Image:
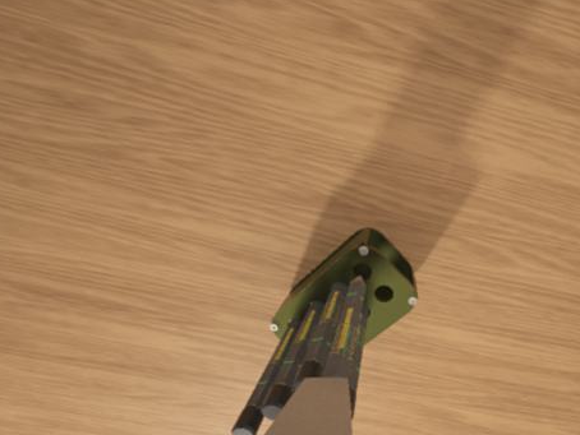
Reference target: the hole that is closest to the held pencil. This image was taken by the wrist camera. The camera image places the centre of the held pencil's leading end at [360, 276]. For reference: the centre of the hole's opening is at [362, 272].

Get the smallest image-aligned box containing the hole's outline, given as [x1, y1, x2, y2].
[352, 262, 372, 281]
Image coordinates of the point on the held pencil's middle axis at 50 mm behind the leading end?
[348, 324]
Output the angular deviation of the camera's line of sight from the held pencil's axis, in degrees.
26°
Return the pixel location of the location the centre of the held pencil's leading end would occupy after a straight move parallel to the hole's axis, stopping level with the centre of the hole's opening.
[360, 272]
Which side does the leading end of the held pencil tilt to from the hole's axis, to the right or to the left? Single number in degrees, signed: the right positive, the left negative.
0
